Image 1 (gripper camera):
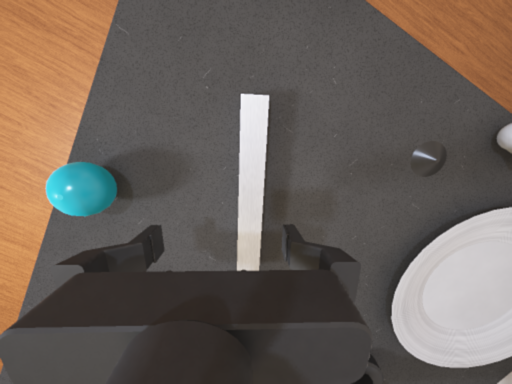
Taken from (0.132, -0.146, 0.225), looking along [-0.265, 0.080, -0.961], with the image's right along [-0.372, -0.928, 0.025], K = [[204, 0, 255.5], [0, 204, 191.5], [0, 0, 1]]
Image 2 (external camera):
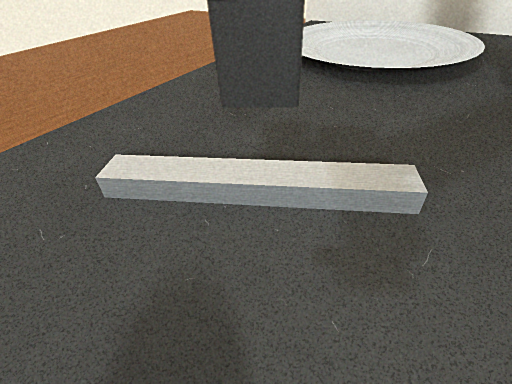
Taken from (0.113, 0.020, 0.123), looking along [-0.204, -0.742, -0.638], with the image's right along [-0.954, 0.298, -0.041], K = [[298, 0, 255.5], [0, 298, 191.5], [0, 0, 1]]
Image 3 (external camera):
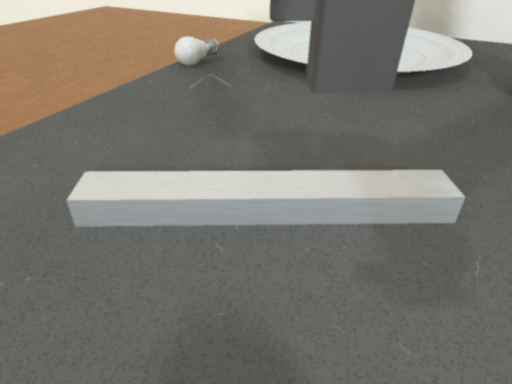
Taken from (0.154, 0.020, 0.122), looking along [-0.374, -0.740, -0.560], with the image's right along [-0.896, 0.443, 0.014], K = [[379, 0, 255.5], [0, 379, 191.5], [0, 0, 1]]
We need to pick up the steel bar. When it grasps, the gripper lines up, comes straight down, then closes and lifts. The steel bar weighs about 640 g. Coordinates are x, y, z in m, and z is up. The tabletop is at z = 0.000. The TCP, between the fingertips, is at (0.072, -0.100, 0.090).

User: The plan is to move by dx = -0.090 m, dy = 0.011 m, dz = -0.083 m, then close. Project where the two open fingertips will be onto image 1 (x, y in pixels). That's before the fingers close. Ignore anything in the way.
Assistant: (218, 268) and (288, 267)

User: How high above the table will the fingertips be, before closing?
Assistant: 0.007 m

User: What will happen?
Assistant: It swings in the fingers, since they grip too far from its center of mass.
